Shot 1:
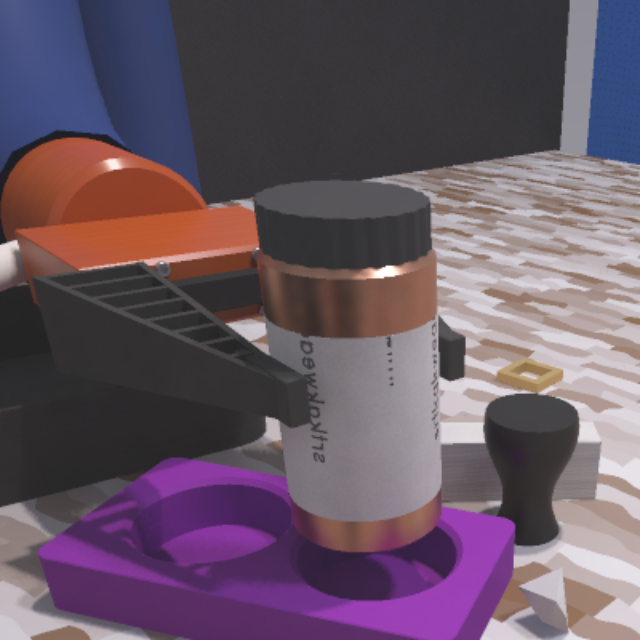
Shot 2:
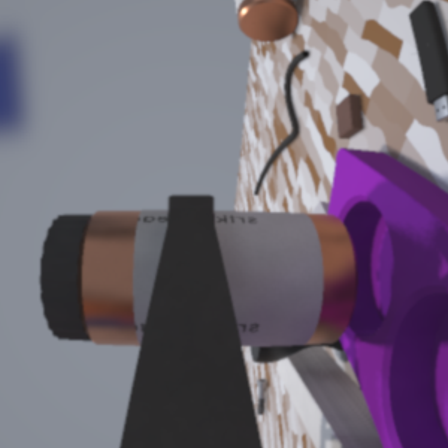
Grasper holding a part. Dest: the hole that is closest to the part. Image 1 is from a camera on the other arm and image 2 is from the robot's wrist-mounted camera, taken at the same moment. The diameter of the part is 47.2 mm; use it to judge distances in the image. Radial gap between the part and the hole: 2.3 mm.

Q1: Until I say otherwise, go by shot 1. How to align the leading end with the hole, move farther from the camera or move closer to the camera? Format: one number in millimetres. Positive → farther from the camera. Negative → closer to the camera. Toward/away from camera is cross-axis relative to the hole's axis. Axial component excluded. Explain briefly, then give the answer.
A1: Shot 1: leading end at (368, 516), hole at (377, 549)
Shot 2: leading end at (332, 278), hole at (356, 268)
Let g be the gap along the axis, d the offset away from shot 1's camera, and s the offset to the right in shot 1
s ≈ -2.2 mm
In shot 1 it looks 11.0 mm out along the axis: 0.83 g + 0.56 d = 11.0
In shot 2 it looks 3.6 mm across the axis (down is positive): 0.99 d - 0.12 s = 3.6
Solving: g = 11.0 mm, d = 3.4 mm
=> -3.4
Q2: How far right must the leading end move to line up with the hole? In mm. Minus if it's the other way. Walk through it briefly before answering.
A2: Leading end at (368, 516), hole at (377, 549)
Gap along the axis ≈ 11.0 mm
Pushed straight in, it lands at (370, 544)
Its miss has a component of 6.9 px left
Scale that way ≈ 3.1 px/mm
Offset = 6.9 / 3.1 = 2.2 mm
=> +2.2
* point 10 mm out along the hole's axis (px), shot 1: (376, 523)
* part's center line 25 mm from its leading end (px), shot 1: (363, 447)
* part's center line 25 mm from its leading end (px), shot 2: (266, 278)
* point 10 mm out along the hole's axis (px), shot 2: (332, 268)
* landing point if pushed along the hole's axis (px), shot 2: (358, 278)
